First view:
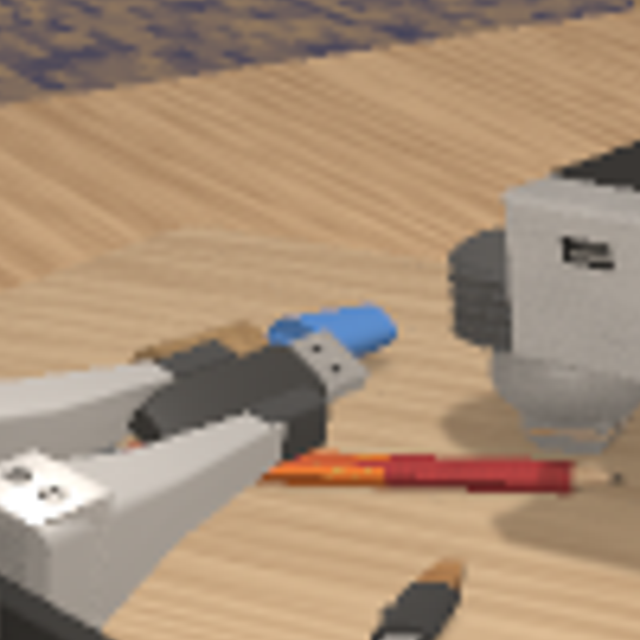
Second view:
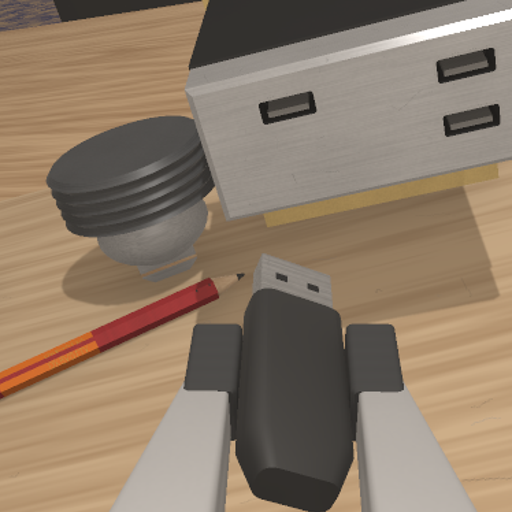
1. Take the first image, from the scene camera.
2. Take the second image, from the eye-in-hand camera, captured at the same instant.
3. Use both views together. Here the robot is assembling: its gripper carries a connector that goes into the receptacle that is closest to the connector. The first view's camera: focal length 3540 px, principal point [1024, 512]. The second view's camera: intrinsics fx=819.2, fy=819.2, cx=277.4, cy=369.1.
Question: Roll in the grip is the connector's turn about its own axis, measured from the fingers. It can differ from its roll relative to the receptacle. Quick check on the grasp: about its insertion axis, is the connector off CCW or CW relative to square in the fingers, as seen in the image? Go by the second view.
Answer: CW
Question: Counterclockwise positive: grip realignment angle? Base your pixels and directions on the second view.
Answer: +22°
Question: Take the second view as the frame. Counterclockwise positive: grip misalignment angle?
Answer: -22°
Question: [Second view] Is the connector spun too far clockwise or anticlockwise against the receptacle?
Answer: clockwise
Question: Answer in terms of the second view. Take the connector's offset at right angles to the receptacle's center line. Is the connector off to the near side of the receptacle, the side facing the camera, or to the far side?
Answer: far
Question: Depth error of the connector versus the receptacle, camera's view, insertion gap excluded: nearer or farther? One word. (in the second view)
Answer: farther
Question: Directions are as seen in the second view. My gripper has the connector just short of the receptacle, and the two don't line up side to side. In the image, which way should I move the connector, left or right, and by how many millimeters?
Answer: Left, 1.3 mm
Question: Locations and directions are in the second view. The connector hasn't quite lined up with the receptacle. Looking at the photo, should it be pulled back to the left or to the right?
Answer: It should be pulled back to the left.
